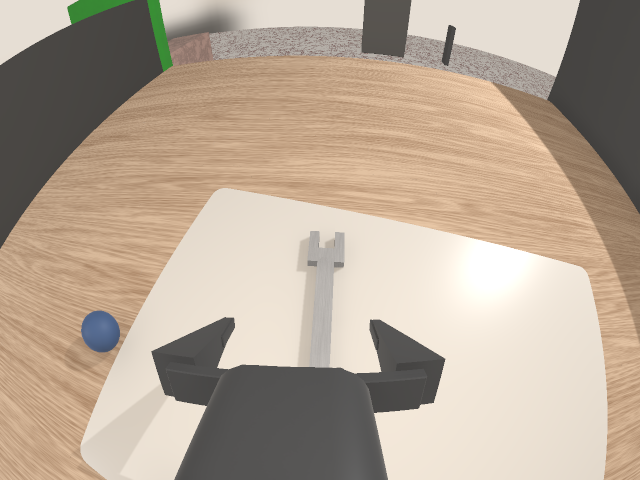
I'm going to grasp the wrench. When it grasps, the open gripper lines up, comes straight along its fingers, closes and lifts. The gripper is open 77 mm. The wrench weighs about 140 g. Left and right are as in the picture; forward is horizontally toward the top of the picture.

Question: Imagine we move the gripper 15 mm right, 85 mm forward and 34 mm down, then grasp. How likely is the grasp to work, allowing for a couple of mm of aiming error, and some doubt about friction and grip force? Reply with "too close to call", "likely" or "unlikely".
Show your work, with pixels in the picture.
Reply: Open fingertips: (278, 240) and (372, 241)
Their height above the table: 8 mm
Way in: clear.
The fingers overlap it by 4 mm from their tips.
Width at the pads: 28 mm
Once gripped, the pads press on it head-on.
Weight: about 140 g
Center of mass: (322, 312)
The pads can hold that.
Answer: likely
